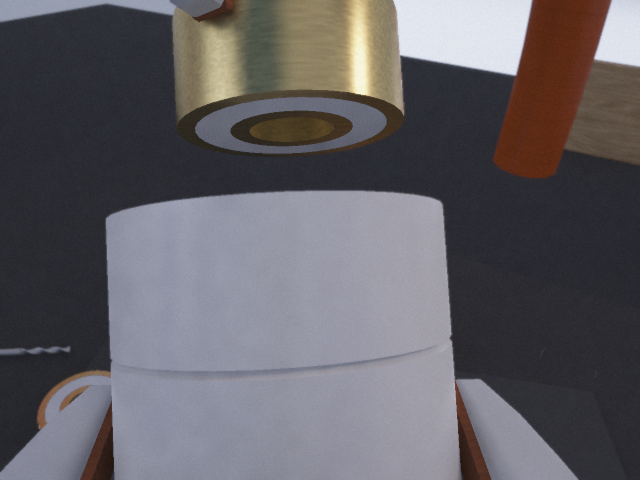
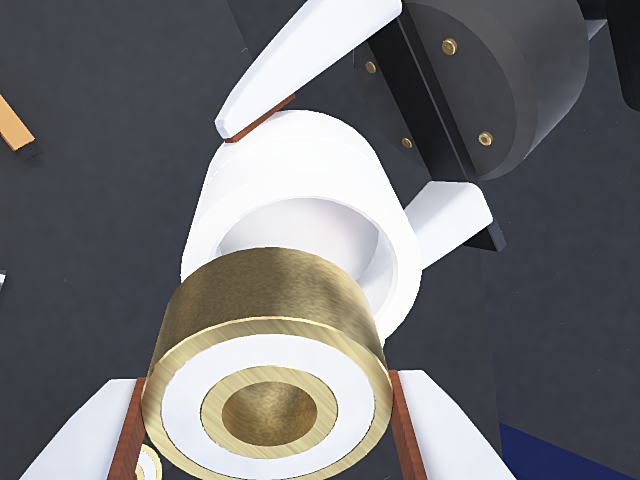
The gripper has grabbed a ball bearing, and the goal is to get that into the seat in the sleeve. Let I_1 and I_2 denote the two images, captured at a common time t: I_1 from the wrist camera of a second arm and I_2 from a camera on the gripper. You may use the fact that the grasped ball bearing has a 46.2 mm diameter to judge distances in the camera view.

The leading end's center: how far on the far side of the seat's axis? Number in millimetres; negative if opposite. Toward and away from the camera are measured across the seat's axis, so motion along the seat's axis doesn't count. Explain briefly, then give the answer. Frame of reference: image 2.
Image 2: leading end at (270, 336), seat at (303, 282)
Image 1: leading end at (291, 130), seat at (278, 218)
Let g be the gap along the axis, d the offset away from image 2's camera, and s the offset to the right in image 2
s ≈ -8.2 mm
In image 2 it looks 11.1 mm out along the axis: 0.58 g + 0.81 d + 0.05 s = 11.1
In image 1 it looks 18.1 mm out along the axis: 0.99 g - 0.06 d + 0.1 s = 18.1
Solving: g = 19.1 mm, d = 0.5 mm
So: 0.5
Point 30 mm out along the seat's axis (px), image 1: (270, 64)
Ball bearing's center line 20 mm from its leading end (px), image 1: (286, 36)
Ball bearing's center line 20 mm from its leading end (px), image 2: (269, 408)
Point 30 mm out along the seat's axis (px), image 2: (310, 368)
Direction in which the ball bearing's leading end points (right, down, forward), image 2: [-0.07, -0.52, 0.85]
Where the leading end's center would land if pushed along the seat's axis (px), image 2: (270, 285)
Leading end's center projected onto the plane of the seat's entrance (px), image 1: (296, 221)
